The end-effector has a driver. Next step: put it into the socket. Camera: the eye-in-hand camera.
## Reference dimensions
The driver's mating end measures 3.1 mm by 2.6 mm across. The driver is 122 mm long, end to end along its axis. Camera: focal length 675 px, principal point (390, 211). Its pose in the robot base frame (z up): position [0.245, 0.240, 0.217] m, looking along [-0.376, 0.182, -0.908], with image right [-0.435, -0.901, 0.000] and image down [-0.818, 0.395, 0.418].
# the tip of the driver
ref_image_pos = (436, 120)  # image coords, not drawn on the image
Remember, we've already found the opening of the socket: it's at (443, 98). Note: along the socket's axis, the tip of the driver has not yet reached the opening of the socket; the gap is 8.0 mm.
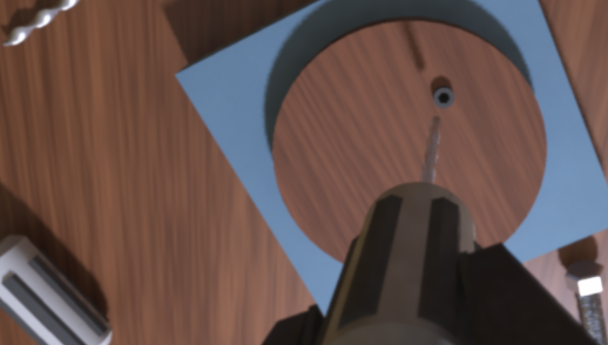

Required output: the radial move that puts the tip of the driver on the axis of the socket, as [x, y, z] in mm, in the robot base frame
[2.8, -4.3, 0.0]

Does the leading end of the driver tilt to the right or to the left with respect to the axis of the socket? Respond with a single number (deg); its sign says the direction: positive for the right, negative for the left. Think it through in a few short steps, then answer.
Leading end at (436, 120)
50 mm back along its center line: (426, 185)
If it were straight, that would be at (450, 189)
The difference has a component of 22.5 px to the left
At about 4.66 px/mm, that's 22.5 / 4.66 = 4.8 mm
Its rear end leans asin(4.8 / 50) = 6° that way, so its leading end points to the right
Final answer: 6

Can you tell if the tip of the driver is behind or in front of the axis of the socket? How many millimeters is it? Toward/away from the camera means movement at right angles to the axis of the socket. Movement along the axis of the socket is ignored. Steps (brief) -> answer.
Leading end at (436, 120), socket at (443, 98)
Gap along the axis ≈ 8.0 mm
Pushed straight in, it lands at (434, 112)
Its miss has a component of 11.7 px away from the viewer
Scale that way ≈ 3.32 px/mm
Offset = 11.7 / 3.32 = 3.5 mm
Final answer: Behind, 3.5 mm

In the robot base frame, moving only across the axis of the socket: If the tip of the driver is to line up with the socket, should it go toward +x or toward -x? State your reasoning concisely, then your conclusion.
Move to the right ≈ 3.7 mm, along [-0.19, -0.98, 0.00]
Move away from the viewer ≈ -3.5 mm, along [-0.98, 0.19, 0.00]
x: 3.7 × -0.19 + -3.5 × -0.98 = 2.7 mm
Final answer: +x

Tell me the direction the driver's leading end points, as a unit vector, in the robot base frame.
[-0.06, -0.09, -0.99]

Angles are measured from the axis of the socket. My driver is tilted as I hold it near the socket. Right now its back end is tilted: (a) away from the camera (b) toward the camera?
b

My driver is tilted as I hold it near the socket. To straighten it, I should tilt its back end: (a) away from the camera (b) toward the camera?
a

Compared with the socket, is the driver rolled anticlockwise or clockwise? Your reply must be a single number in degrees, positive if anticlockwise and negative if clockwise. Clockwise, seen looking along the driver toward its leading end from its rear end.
-4

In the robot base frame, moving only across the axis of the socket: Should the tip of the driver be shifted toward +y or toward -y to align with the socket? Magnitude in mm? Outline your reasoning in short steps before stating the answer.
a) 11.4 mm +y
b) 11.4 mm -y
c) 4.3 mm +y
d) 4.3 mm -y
Move to the right ≈ 3.7 mm, along [-0.19, -0.98, 0.00]
Move away from the viewer ≈ -3.5 mm, along [-0.98, 0.19, 0.00]
y: 3.7 × -0.98 + -3.5 × 0.19 = -4.3 mm
Final answer: d

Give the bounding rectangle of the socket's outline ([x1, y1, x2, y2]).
[438, 92, 449, 103]

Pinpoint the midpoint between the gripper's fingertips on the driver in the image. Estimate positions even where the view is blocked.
(397, 301)

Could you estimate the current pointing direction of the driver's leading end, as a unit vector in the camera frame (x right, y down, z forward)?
[0.10, -0.40, 0.91]

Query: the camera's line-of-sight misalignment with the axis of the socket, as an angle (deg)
16 degrees
